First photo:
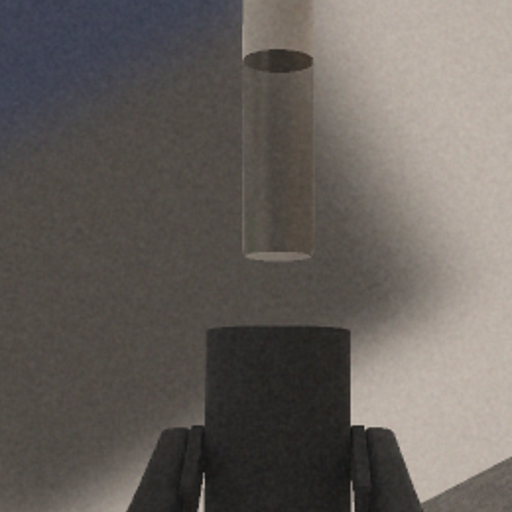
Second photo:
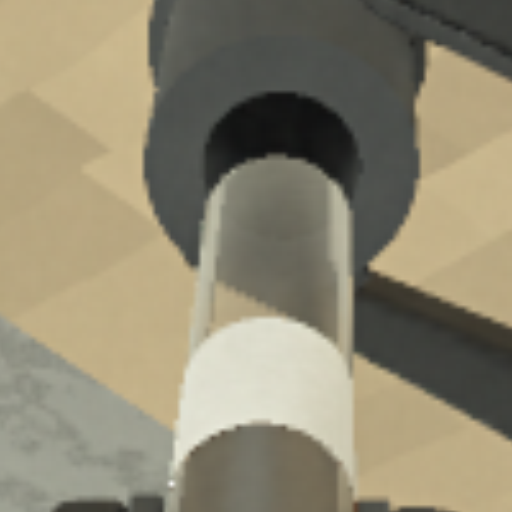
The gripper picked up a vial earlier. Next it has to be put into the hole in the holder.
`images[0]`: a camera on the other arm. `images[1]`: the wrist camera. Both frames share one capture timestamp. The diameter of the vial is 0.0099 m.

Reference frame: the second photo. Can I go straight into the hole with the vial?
Yes. It's lined up and straight, so push it straight in.
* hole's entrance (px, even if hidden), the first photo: [278, 331]
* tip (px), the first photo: [278, 256]
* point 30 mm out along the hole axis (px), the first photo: [278, 113]
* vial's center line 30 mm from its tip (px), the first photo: [278, 42]
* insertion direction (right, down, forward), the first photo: [0.00, 0.99, -0.11]
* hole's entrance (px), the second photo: [281, 166]
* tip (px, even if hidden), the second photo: [278, 220]
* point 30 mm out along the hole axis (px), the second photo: [271, 342]
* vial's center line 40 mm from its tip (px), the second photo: [262, 499]
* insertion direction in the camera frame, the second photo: [0.01, -0.37, 0.93]
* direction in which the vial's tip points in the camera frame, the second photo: [0.01, -0.37, 0.93]
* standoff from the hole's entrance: 10.2 mm
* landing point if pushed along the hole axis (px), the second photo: [281, 166]
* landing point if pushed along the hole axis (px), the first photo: [278, 331]
